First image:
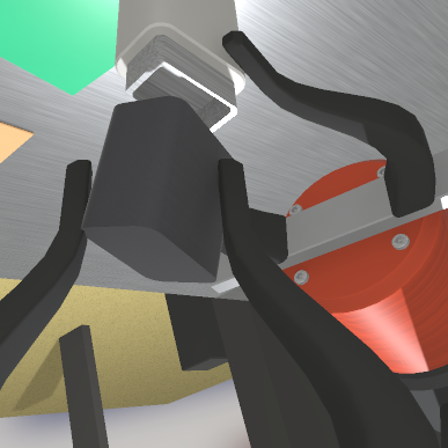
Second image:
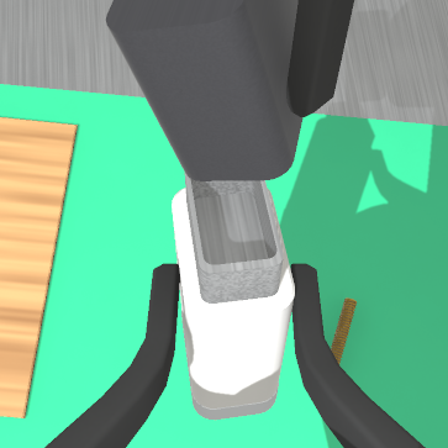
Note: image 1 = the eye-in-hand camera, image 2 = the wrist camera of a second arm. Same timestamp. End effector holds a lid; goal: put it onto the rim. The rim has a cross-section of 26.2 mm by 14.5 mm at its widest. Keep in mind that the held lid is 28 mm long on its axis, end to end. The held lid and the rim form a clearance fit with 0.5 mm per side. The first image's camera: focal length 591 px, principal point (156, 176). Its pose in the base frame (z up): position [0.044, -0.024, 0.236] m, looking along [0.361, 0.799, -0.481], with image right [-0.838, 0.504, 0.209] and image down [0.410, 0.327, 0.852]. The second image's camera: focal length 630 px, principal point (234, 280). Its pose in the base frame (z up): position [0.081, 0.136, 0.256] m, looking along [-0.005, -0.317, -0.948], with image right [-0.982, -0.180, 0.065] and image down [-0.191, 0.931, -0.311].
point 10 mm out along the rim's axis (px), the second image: (232, 170)
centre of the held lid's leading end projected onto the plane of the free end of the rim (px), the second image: (248, 184)
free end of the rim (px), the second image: (231, 209)
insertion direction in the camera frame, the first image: [0.00, -0.77, 0.63]
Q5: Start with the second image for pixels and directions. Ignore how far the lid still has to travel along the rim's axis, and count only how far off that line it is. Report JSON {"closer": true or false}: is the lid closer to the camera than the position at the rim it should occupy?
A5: {"closer": false}
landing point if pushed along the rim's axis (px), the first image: (175, 82)
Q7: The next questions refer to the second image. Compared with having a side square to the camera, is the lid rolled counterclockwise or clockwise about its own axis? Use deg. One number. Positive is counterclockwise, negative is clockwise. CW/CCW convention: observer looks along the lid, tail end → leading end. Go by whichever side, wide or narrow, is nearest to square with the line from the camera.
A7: -25
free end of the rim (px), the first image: (182, 102)
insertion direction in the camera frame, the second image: [-0.02, 0.55, 0.83]
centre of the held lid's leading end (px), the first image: (177, 136)
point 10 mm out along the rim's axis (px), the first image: (183, 132)
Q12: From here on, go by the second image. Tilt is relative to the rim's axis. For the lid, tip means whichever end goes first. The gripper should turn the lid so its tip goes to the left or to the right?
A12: So the tip goes to the left.
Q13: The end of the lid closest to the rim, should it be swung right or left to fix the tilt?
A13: It should be swung left.
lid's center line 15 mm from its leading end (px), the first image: (163, 198)
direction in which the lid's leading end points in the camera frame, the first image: [0.20, -0.88, 0.43]
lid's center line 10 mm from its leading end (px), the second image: (235, 60)
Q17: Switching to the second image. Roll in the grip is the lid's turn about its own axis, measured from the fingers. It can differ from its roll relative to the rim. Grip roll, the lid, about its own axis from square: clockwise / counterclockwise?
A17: counterclockwise
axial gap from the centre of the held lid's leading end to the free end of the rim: 17.6 mm
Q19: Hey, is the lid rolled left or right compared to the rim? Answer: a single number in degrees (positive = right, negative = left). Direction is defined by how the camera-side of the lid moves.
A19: -22
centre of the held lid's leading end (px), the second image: (252, 109)
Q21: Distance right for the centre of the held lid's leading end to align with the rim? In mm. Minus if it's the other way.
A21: -2.8
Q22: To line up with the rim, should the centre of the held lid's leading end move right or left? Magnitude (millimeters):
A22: 2.8 mm left
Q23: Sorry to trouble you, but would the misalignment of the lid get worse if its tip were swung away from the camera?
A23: Yes
